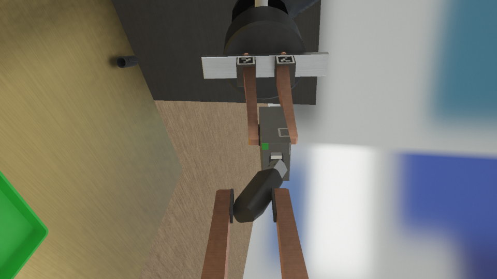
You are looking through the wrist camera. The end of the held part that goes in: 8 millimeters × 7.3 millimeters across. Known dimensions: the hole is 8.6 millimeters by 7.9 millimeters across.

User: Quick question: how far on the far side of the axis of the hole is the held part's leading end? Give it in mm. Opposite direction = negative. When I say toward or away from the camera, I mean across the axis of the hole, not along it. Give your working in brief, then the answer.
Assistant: Tip at (278, 165), hole at (276, 158)
Gap along the axis ≈ 11.6 mm
Pushed straight in, it lands at (276, 154)
Its miss has a component of 4.1 px to the near side
Scale that way ≈ 1.47 px/mm
Offset = 4.1 / 1.47 = 2.8 mm
Final answer: -2.8

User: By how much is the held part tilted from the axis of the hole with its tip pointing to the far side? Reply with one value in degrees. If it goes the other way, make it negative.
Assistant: 5

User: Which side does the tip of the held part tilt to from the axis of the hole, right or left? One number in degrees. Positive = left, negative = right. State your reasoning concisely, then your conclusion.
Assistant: Tip at (278, 165)
30 mm back along its center line: (255, 197)
If it were straight, that would be at (284, 202)
The difference has a component of 28.1 px left
At about 2.18 px/mm, that's 28.1 / 2.18 = 12.9 mm
Its back end leans asin(12.9 / 30) = 25° that way, so its tip points right
Final answer: -25

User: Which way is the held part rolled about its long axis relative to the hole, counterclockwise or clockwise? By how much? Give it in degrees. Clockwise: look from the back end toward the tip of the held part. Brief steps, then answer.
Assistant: Across its tip, its midline runs from (275, 159) to (281, 171)
Matched to the hole, that would run from (278, 159) to (278, 171)
So it's rolled about 27° counterclockwise
Final answer: counterclockwise, 27°
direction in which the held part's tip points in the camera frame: [0.44, -0.44, 0.79]
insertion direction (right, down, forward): [0.00, -0.49, 0.87]
